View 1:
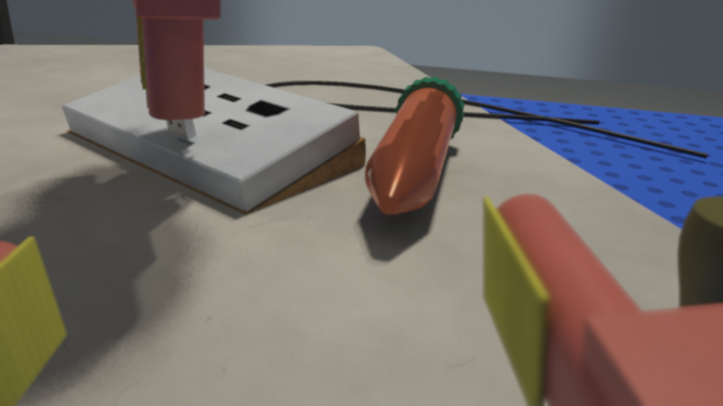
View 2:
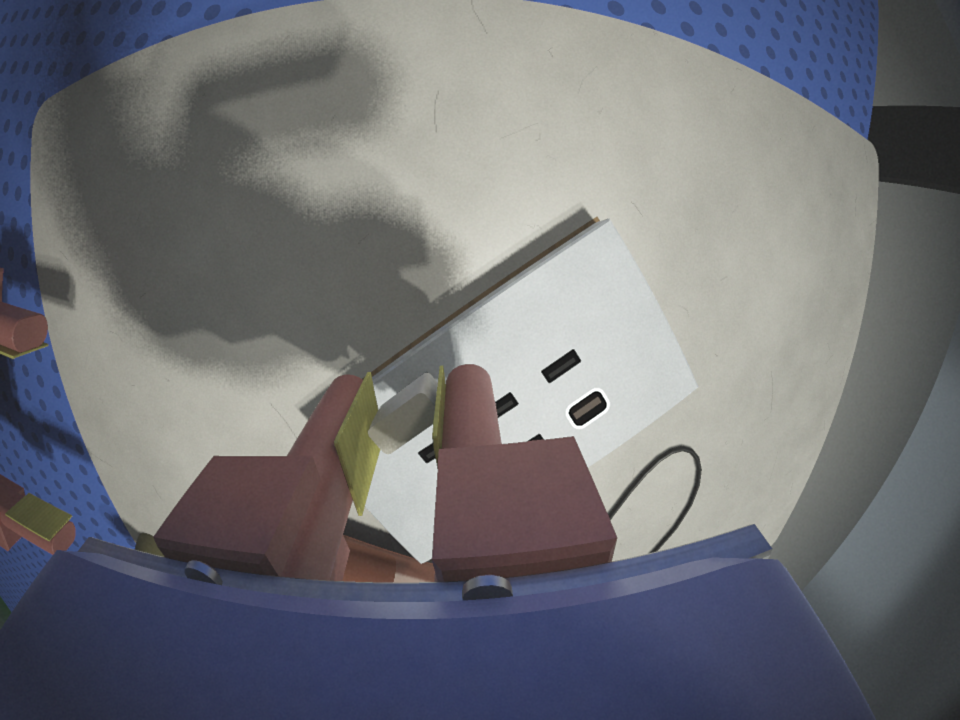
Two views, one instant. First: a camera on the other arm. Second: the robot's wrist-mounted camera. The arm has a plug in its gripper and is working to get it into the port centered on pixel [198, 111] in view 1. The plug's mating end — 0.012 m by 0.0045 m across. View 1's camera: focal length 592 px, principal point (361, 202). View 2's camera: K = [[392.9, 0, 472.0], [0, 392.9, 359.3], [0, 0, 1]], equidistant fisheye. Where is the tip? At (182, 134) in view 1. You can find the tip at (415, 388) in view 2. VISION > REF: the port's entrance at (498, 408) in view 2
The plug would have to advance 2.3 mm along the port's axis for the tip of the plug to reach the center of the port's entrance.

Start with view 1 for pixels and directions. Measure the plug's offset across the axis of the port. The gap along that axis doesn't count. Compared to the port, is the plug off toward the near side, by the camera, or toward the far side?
Toward the near side, 25.0 mm.

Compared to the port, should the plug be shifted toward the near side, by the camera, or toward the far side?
Toward the far side, 25.0 mm.

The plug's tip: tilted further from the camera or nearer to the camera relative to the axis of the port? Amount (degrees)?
1° nearer

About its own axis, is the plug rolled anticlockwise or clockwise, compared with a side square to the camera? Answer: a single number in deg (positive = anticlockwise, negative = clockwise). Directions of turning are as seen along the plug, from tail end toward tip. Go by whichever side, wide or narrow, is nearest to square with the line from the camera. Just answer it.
33

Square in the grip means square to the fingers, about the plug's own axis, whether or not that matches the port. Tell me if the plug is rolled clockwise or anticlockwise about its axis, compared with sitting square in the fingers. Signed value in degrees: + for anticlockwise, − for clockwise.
31

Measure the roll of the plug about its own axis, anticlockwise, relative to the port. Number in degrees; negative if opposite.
1

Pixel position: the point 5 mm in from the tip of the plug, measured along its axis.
(180, 123)

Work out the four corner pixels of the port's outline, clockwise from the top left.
(184, 110), (194, 106), (213, 112), (203, 117)

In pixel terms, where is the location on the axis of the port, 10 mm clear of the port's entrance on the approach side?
(194, 90)

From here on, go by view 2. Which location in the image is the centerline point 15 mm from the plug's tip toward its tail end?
(410, 404)

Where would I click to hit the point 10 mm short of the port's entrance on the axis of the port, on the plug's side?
(501, 420)

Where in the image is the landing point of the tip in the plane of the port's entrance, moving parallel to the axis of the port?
(416, 386)

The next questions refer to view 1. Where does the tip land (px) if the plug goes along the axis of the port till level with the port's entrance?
(184, 139)
